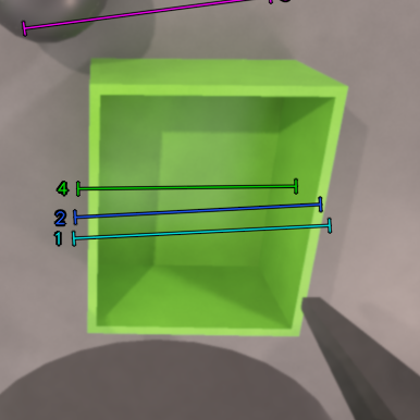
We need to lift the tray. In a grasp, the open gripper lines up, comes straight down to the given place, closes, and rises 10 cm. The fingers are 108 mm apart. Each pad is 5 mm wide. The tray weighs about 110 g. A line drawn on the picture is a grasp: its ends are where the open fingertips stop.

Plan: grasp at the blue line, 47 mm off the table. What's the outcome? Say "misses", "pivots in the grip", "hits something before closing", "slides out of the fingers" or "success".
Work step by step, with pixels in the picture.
Open fingertips: (75, 217) and (320, 204)
Way in: clear.
The fingers overlap it by 9 mm from their tips.
Width at the pads: 99 mm
Once gripped, the pads press on it about 5° from head-on.
Weight: about 110 g
Center of mass: (190, 189), 7 mm horizontally from the middle of where it's gripped
The pads can hold that.
Answer: success
